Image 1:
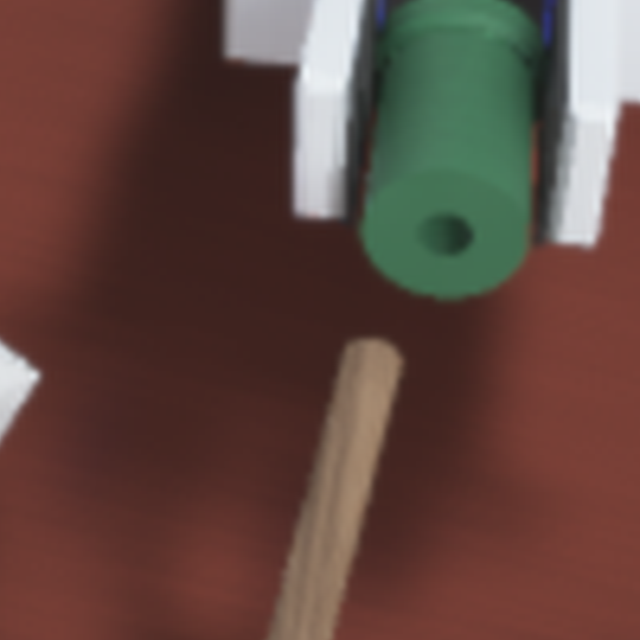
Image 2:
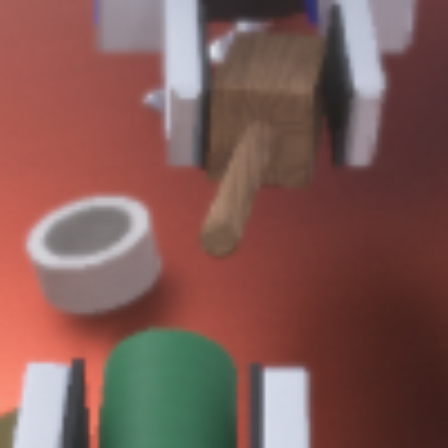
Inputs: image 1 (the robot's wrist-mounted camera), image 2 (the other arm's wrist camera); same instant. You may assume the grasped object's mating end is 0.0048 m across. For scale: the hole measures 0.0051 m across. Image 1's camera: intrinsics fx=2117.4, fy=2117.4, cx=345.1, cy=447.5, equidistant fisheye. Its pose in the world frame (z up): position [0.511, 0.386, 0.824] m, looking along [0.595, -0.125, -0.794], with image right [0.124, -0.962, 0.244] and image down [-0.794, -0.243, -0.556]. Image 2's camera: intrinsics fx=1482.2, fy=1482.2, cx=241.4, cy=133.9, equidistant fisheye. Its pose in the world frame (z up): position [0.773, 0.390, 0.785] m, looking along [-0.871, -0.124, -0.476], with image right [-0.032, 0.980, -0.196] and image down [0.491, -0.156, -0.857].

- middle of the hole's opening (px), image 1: (445, 235)
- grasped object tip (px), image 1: (375, 349)
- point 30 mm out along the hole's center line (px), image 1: (423, 474)
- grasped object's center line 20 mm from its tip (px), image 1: (319, 563)
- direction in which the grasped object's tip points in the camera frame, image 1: [0.23, -0.88, 0.43]
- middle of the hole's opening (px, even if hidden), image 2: (170, 377)
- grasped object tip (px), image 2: (218, 241)
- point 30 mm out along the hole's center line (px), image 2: (181, 210)
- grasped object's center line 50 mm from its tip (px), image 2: (266, 117)
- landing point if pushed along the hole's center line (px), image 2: (215, 355)
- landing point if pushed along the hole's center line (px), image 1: (393, 199)

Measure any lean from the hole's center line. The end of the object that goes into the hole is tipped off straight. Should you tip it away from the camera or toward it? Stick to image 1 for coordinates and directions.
away

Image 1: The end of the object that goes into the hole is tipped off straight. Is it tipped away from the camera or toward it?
toward

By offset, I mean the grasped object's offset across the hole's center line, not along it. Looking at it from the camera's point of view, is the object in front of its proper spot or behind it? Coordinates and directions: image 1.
front

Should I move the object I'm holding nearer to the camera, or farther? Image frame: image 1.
I should move it farther.

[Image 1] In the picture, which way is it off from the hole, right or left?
left

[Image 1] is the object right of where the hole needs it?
no

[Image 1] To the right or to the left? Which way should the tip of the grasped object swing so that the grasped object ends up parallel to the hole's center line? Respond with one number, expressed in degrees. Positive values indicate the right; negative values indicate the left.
-7

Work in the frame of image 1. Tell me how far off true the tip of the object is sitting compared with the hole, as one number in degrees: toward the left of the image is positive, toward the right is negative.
-7°

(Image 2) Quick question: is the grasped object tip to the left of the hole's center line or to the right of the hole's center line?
right

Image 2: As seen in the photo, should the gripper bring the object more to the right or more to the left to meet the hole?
It should bring it more to the left.
